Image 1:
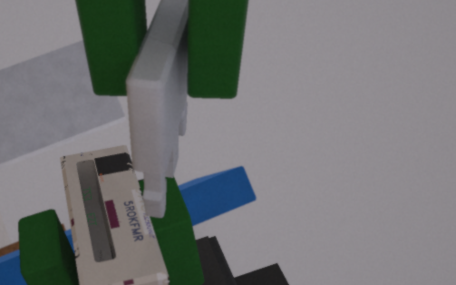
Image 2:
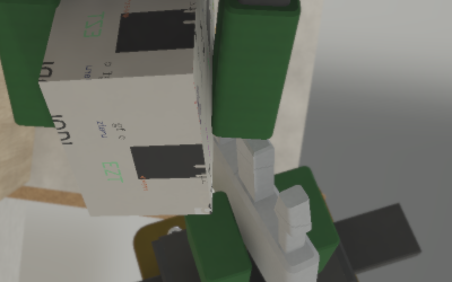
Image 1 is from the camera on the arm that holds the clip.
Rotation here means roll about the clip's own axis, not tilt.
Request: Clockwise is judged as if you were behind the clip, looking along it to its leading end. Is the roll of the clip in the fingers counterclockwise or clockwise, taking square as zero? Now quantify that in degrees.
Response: 8 deg clockwise
